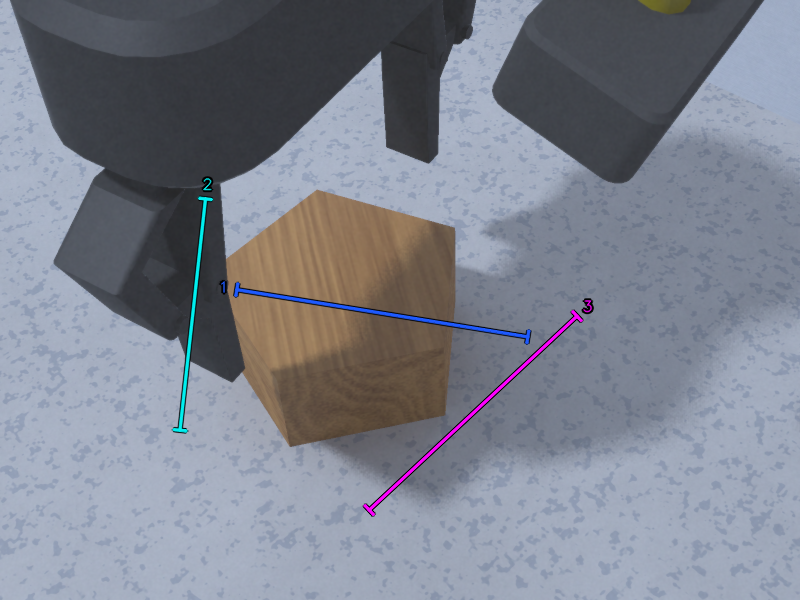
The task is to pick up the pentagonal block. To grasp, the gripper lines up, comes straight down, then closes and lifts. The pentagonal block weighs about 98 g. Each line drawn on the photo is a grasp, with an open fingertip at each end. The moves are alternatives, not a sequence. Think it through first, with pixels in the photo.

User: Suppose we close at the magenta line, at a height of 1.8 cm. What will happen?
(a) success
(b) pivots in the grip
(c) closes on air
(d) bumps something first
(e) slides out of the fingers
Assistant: Open fingertips: (369, 510) and (577, 316)
Way in: clear.
Between the pads: nothing. They close 0.6 cm to the side of it.
Answer: c

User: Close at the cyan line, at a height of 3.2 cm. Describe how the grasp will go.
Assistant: Open fingertips: (205, 198) and (179, 430)
Way in: clear.
The fingers overlap it by 0.3 cm from their tips.
They only catch its edge, so the first finger pushes it aside.
Answer: A finger catches its edge, and pushes it aside.
